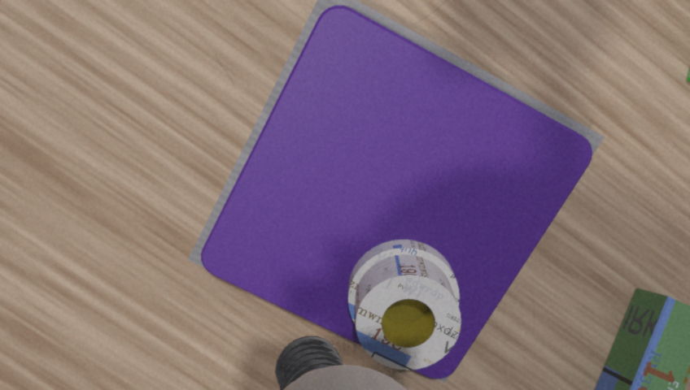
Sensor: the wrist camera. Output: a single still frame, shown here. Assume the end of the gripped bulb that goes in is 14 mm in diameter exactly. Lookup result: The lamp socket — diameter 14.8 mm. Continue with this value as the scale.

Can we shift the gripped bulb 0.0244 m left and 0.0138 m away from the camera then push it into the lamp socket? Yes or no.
No. That move goes the wrong way. Swing the gripped bulb's back end 14° left, pivoting on its leading end. Shift the gripped bulb 0.0244 m right and 0.0138 m away from the camera. Then guide it straight in.
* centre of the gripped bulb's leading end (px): (307, 364)
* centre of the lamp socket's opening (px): (408, 323)
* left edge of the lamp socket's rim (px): (381, 324)
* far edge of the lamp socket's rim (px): (409, 347)
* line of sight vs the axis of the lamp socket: 28°
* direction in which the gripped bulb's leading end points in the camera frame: [-0.25, -0.27, 0.93]
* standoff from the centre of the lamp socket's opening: 0.0422 m
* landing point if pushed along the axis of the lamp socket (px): (315, 281)
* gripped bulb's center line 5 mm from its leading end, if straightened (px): (305, 377)
